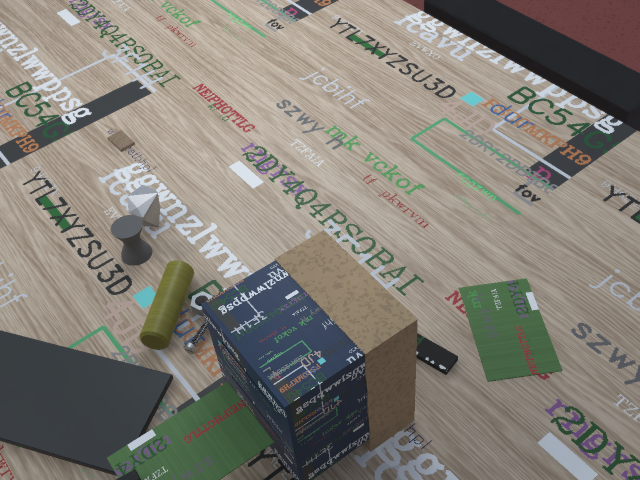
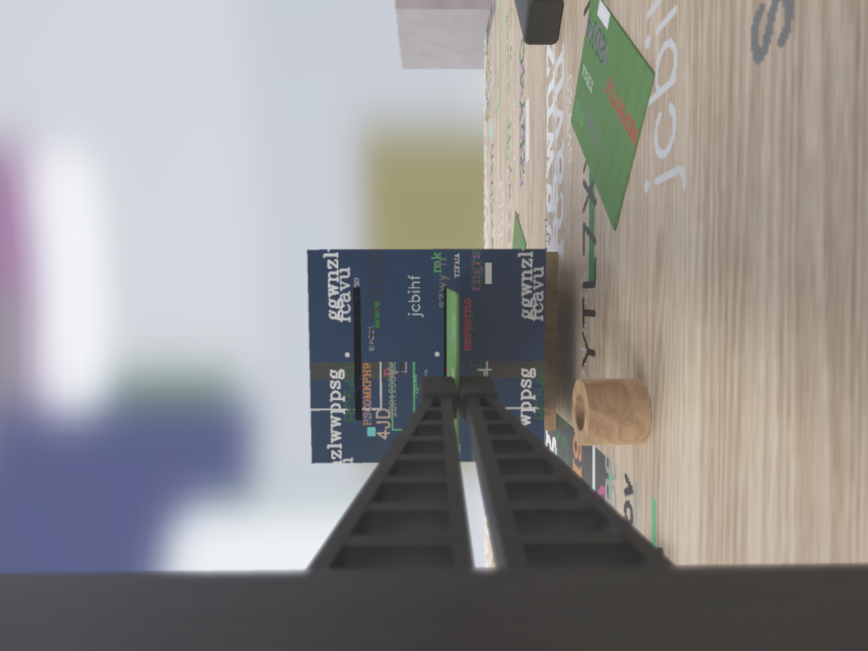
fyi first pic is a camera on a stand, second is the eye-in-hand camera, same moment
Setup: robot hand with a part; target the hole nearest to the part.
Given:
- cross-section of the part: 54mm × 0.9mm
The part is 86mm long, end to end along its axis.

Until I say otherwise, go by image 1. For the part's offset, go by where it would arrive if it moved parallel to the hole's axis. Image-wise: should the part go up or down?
Up

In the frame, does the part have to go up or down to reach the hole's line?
It has to go up in the frame.

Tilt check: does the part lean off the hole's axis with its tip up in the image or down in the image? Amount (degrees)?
0°
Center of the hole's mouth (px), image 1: [255, 406]
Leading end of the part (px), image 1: [250, 410]
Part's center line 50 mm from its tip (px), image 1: [180, 456]
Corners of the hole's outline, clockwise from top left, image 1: [231, 375], [280, 437], [280, 439], [232, 377]
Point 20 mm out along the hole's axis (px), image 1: [228, 424]
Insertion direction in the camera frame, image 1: [0.81, -0.48, 0.35]
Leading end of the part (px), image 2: [447, 353]
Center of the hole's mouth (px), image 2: [447, 354]
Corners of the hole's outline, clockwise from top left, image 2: [443, 286], [450, 286], [451, 419], [444, 419]
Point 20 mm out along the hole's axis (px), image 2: [449, 360]
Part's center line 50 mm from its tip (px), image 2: [452, 373]
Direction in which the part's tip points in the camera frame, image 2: [-0.01, -0.08, 1.00]
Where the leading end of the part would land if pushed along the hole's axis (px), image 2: [447, 352]
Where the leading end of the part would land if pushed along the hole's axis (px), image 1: [255, 407]
